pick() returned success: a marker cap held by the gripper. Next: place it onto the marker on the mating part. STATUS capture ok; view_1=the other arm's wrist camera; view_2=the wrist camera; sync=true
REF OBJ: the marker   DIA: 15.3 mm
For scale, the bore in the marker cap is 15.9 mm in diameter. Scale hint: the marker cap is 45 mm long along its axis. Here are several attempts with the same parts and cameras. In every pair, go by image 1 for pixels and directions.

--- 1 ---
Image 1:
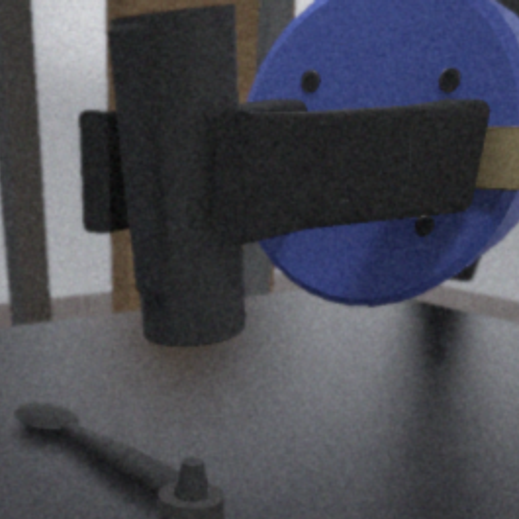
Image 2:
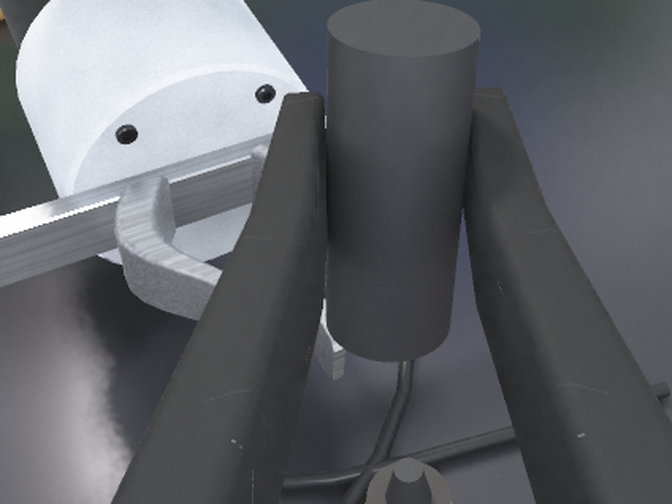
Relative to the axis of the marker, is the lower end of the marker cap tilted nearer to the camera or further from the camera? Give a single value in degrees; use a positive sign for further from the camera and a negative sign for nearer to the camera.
4
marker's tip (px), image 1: (192, 461)
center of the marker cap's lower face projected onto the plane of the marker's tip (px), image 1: (189, 474)

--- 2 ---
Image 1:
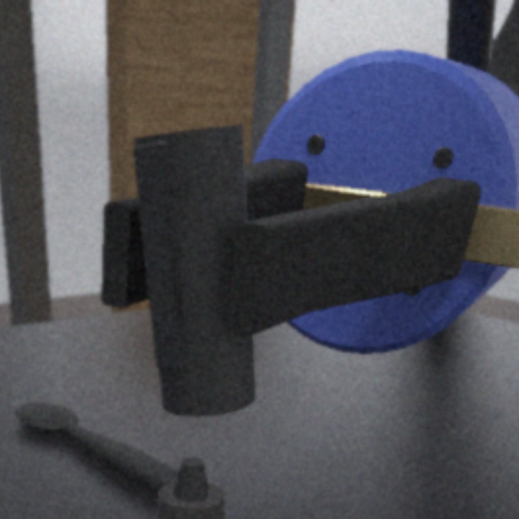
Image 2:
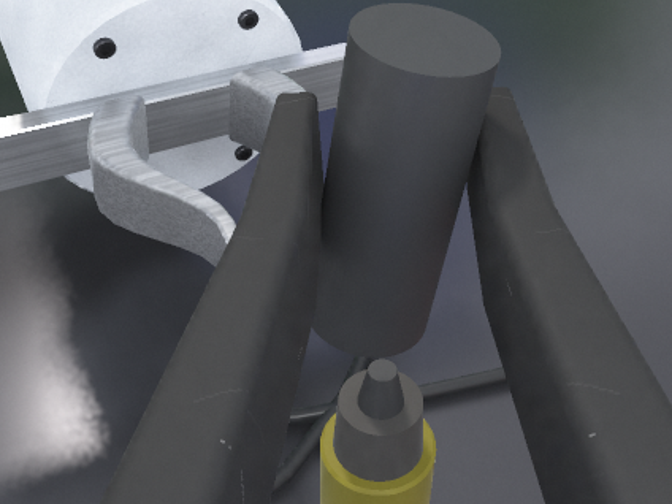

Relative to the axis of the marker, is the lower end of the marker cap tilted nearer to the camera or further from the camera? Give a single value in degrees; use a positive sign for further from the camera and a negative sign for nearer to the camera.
-2
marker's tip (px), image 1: (192, 461)
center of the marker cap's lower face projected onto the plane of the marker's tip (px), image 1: (206, 463)

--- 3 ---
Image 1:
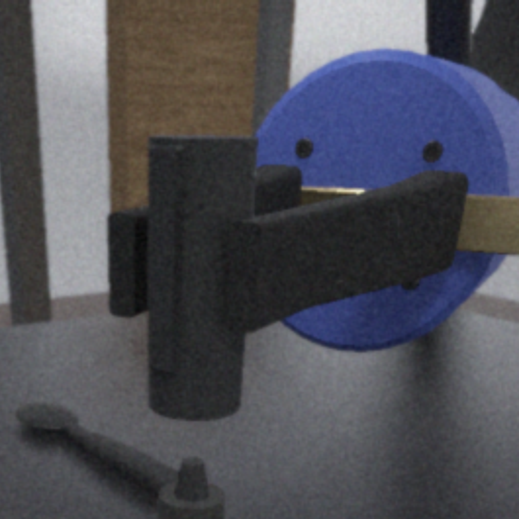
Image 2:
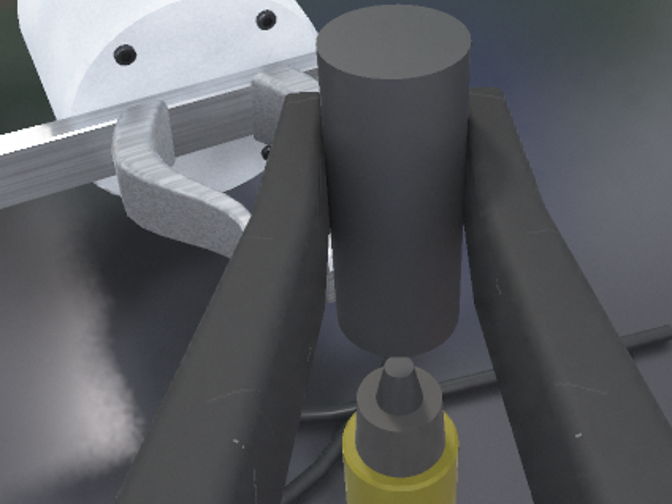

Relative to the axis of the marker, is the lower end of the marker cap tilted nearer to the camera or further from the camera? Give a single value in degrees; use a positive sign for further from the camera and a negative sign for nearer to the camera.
0
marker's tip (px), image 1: (192, 461)
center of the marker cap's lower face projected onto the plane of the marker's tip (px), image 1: (192, 461)
